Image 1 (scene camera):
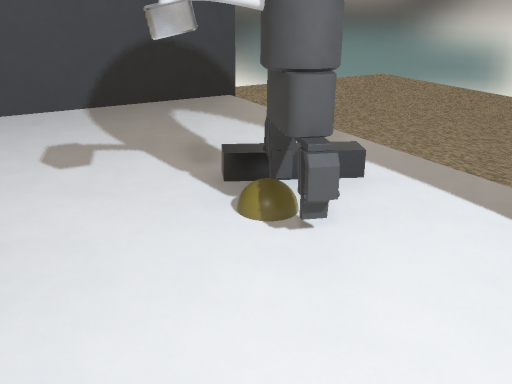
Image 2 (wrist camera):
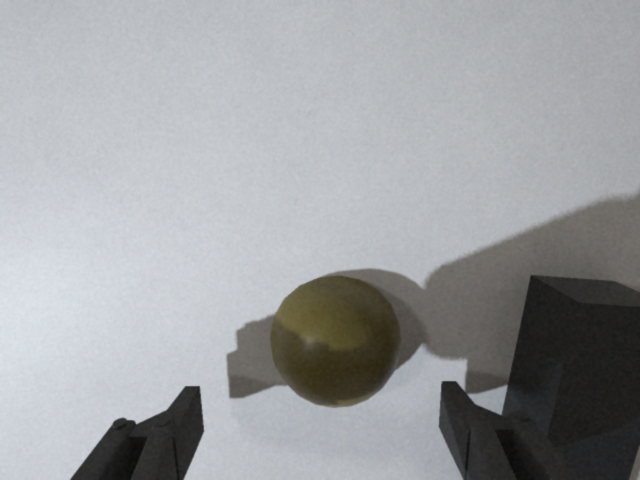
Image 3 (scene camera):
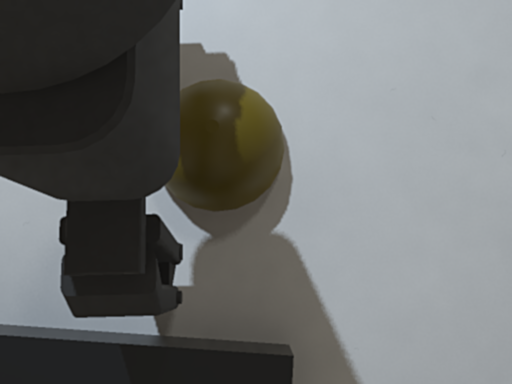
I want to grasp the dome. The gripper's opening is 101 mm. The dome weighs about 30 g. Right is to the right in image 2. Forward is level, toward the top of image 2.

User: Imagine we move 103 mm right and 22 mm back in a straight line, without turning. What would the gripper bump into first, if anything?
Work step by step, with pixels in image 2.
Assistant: Path of the gripper's tip: (321, 406) to (555, 449)
Height above the table: 15 mm to 15 mm
After 25 mm, a finger hits the plastic bar at (539, 466).
Answer: The plastic bar
